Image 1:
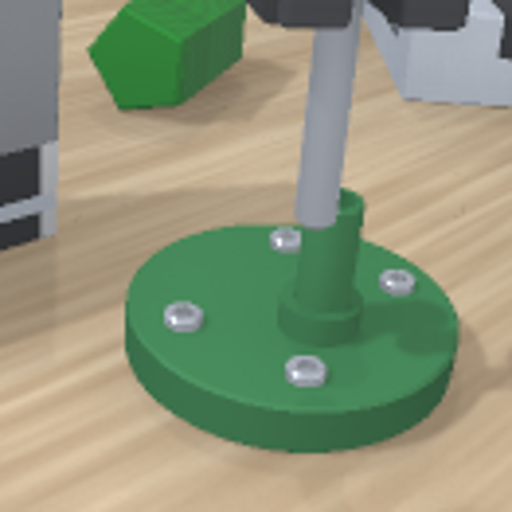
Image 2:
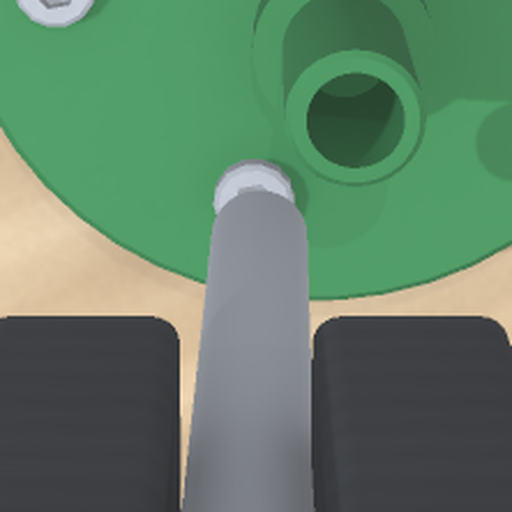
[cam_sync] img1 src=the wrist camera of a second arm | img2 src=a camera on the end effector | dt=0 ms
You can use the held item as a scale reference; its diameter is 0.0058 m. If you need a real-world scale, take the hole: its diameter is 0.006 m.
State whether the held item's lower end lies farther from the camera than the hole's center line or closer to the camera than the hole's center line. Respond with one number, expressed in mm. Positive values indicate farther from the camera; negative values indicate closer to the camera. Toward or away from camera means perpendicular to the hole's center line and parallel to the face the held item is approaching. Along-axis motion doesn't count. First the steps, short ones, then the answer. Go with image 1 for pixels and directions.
Image 1: leading end at (314, 223), hole at (336, 198)
Image 2: leading end at (259, 229), hole at (355, 120)
Let g be the gap along the axis, d the offset away from image 1's camera, and s the offset to the right in image 1
s ≈ -2.5 mm
In image 1 it looks -3.7 mm out along the axis: 0.89 g + 0.45 d = -3.7
In image 2 it looks 5.6 mm out along the axis: 0.29 g - 0.8 d + 0.52 s = 5.6
Solving: g = 0.2 mm, d = -8.6 mm
So: -8.6
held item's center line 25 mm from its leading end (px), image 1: (335, 49)
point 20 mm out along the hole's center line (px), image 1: (354, 67)
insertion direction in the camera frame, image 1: [-0.10, 0.93, 0.34]
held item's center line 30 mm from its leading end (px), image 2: (251, 452)
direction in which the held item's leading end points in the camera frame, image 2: [0.00, -0.20, 0.98]
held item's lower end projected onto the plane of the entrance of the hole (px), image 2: (259, 229)
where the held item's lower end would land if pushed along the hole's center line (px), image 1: (314, 224)
